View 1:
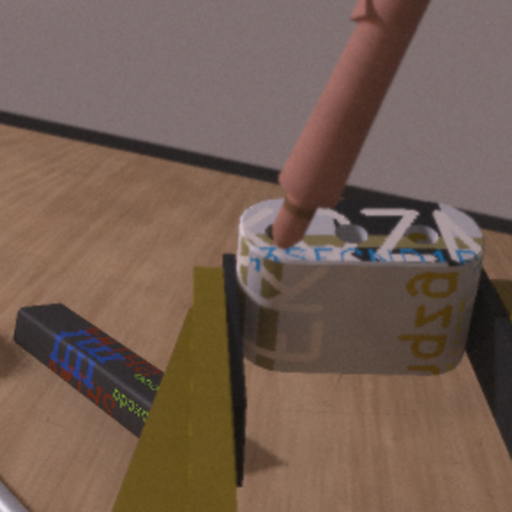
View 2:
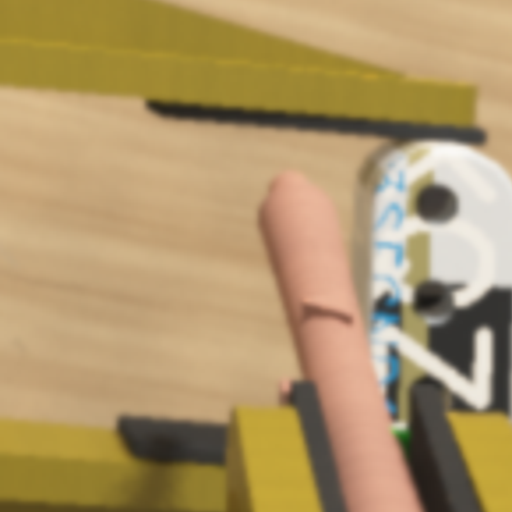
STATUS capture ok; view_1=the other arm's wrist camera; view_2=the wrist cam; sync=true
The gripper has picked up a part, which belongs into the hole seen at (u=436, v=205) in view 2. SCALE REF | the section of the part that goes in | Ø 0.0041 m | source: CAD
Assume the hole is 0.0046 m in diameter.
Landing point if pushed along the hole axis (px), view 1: (275, 309)
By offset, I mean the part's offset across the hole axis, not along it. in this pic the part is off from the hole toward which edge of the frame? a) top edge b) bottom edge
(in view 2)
a
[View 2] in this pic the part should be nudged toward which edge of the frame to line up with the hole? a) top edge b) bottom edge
b
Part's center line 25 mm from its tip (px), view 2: (318, 300)
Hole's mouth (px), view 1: (281, 232)
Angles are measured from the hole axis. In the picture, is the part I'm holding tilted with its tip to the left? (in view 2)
Yes
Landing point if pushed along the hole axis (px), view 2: (280, 171)
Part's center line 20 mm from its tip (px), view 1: (346, 111)
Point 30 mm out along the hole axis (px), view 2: (482, 243)
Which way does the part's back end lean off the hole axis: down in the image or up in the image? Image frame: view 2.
Down
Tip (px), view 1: (281, 244)
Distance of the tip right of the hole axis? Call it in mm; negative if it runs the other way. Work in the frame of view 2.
-16.1
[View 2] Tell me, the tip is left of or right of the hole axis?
Left
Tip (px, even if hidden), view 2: (286, 181)
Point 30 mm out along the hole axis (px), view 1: (297, 48)
